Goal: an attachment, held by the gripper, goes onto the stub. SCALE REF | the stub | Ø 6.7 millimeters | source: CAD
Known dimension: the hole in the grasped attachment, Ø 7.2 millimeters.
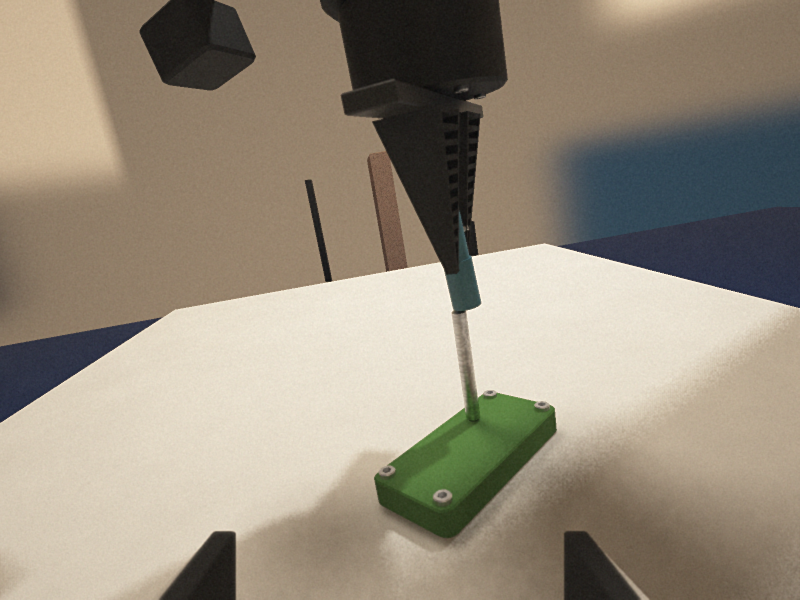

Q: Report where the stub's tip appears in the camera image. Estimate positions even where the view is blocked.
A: (458, 309)
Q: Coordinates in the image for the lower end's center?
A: (467, 306)
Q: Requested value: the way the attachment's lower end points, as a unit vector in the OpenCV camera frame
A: [0.24, 0.94, 0.25]
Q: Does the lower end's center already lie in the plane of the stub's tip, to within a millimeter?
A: Yes
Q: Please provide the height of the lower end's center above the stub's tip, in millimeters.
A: 0.6 mm
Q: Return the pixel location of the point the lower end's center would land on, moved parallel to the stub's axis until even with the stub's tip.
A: (467, 307)
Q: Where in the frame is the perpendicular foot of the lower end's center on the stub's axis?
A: (458, 307)
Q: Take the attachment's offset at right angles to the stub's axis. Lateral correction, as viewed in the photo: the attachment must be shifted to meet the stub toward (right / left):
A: Left
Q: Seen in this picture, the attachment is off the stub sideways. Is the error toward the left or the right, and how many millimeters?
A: Toward the right, 4.0 mm
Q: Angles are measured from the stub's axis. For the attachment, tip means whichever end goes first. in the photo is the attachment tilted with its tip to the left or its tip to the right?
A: right
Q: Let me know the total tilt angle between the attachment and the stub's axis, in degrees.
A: 5°
